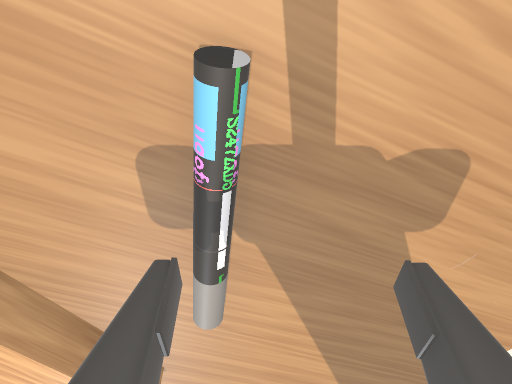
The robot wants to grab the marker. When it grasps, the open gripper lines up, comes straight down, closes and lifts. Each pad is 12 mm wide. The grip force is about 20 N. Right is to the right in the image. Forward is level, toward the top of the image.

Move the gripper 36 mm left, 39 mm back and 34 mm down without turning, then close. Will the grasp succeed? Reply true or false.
false

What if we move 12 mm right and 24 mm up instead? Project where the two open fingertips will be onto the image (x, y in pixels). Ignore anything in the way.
[213, 359] and [480, 361]

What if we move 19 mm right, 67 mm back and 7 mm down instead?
[250, 354] and [397, 356]

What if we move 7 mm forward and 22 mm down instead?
[188, 198] and [383, 200]
